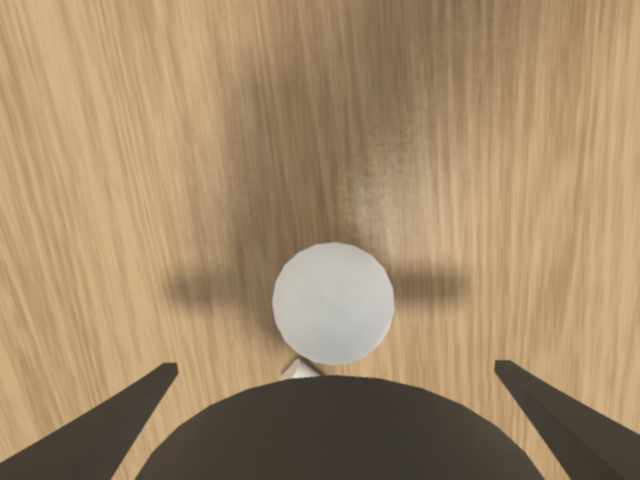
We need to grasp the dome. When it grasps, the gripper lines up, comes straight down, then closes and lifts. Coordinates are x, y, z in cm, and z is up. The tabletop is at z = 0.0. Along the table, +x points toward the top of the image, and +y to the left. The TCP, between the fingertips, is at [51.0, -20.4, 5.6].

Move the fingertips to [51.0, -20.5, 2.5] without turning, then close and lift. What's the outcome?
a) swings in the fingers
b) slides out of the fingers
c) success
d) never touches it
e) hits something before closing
b

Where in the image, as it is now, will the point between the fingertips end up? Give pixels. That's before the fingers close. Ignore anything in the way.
[333, 323]

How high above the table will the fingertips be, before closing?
2.5 cm
